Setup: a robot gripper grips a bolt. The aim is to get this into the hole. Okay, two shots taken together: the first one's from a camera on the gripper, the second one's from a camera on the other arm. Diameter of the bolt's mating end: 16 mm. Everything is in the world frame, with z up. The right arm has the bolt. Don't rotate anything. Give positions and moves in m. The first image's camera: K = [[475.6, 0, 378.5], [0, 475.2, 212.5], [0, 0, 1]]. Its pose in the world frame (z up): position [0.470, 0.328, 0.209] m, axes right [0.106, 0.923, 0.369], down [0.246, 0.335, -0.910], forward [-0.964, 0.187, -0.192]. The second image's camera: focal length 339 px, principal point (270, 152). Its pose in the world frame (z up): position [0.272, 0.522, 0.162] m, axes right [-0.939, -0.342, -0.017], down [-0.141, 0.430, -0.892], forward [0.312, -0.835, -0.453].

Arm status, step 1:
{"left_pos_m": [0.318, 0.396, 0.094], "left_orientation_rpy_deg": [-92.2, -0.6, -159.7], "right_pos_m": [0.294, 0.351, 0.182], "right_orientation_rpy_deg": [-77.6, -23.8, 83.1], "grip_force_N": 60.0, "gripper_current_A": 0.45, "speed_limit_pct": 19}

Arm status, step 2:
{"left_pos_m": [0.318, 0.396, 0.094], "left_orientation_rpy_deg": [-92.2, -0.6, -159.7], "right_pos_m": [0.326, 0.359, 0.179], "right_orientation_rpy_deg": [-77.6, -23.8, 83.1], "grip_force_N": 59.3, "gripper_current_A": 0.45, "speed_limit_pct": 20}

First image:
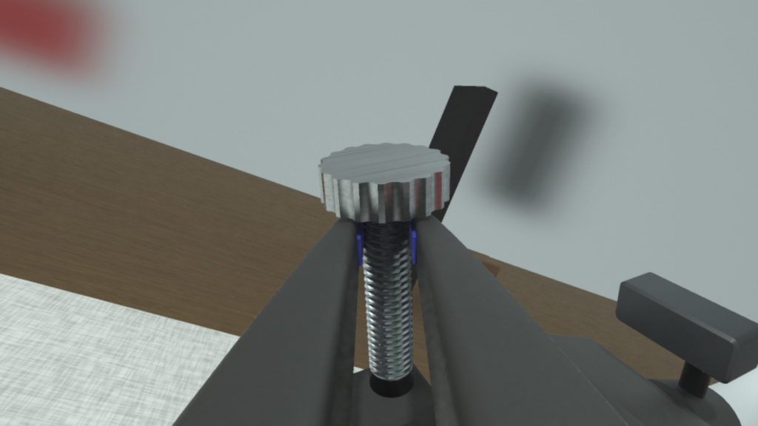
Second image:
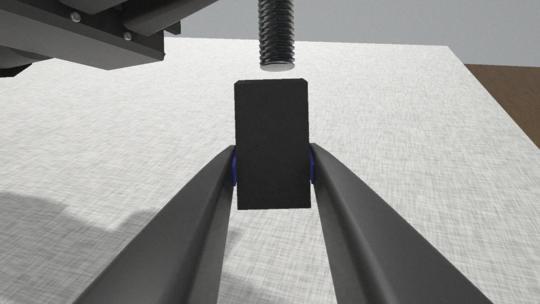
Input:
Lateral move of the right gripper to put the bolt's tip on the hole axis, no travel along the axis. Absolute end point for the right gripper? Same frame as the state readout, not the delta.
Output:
[0.326, 0.359, 0.179]

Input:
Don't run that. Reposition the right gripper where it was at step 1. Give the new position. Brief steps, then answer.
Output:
Now at [0.326, 0.359, 0.179]
Move by [-0.032, -0.008, 0.003]
x: 0.326 - 0.032 = 0.294
y: 0.359 - 0.008 = 0.351
z: 0.179 + 0.003 = 0.182
Answer: [0.294, 0.351, 0.182]
